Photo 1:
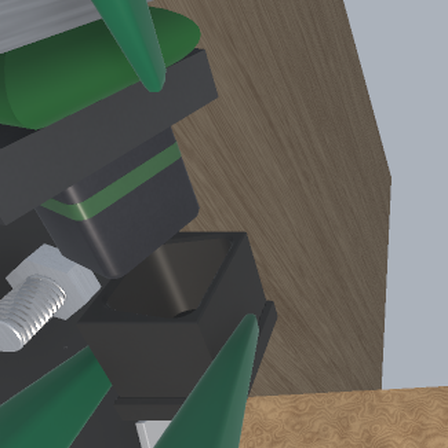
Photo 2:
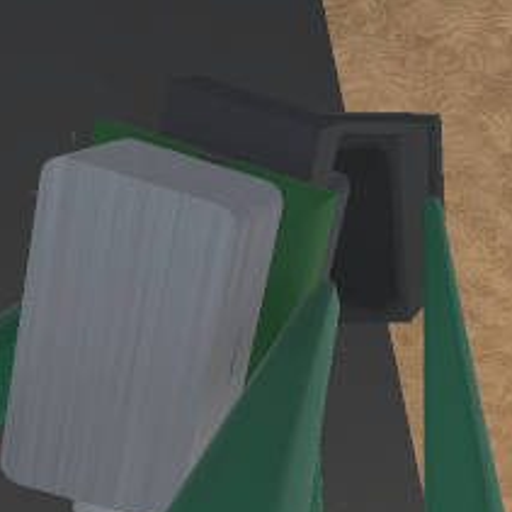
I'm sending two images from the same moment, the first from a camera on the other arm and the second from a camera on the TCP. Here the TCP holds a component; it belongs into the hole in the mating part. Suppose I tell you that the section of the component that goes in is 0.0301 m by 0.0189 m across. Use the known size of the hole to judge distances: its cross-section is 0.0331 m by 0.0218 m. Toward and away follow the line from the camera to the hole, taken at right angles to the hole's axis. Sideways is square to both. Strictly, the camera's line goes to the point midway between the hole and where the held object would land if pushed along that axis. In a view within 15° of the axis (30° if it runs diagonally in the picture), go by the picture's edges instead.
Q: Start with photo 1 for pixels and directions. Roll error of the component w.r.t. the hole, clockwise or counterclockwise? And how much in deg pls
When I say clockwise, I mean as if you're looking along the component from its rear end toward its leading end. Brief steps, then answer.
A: Across its leading end, its midline runs from (85, 272) to (170, 207)
Matched to the hole, that would run from (103, 274) to (154, 205)
So it's rolled about 18° clockwise
=> clockwise, 18 degrees
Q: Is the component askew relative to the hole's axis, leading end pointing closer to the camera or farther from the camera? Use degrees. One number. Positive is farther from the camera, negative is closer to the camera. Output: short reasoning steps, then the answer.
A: Leading end at (131, 237)
30 mm back along its center line: (70, 108)
If it were straight, that would be at (71, 106)
The difference has a component of 1.6 px closer to the camera
At about 1.64 px/mm, that's 1.6 / 1.64 = 1.0 mm
Its rear end leans asin(1.0 / 30) = 2° that way, so its leading end points farther from the camera
=> 2
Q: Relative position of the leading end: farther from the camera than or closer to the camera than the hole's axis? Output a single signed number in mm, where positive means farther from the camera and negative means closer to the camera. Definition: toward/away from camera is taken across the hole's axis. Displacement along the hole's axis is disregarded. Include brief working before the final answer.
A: Photo 1: leading end at (131, 237), hole at (169, 272)
Photo 2: leading end at (287, 235), hole at (335, 230)
Let g be the gap along the axis, d the offset away from photo 1's camera, and s the offset to the right in photo 1
s ≈ -4.6 mm
In photo 1 it looks 10.1 mm out along the axis: 0.85 g + 0.52 d + 0.01 s = 10.1
In photo 2 it looks -3.9 mm across the axis (down is positive): -1.0 d - 0.03 s = -3.9
Solving: g = 9.5 mm, d = 4.0 mm
=> 4.0
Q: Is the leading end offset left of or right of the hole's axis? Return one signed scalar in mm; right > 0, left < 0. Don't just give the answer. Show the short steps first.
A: Leading end at (131, 237), hole at (169, 272)
Gap along the axis ≈ 9.5 mm
Pushed straight in, it lands at (146, 270)
Its miss has a component of 20.9 px left
Scale that way ≈ 4.53 px/mm
Offset = 20.9 / 4.53 = 4.6 mm
=> -4.6
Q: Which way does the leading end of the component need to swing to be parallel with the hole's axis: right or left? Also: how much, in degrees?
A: left, 1 degree
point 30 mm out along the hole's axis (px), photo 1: (120, 154)
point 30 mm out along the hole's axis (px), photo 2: (278, 266)
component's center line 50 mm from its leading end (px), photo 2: (157, 321)
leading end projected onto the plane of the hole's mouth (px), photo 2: (304, 226)
